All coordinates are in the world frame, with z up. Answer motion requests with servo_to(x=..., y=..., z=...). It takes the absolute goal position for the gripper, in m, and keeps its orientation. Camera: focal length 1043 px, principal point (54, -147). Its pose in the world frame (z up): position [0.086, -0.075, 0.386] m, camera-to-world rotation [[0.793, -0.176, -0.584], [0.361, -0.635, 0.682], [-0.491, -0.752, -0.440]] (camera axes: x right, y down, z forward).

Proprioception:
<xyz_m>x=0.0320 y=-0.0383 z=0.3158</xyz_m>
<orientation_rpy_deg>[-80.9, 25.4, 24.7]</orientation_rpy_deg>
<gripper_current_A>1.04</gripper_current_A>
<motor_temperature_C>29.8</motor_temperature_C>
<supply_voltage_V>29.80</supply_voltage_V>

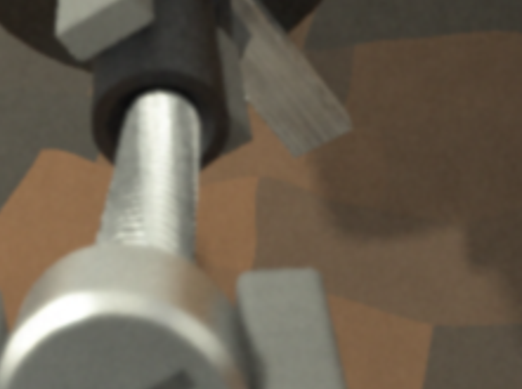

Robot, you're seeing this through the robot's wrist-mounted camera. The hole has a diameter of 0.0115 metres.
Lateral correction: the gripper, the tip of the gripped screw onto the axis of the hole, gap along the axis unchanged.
servo_to(x=0.0302, y=-0.0396, z=0.3118)
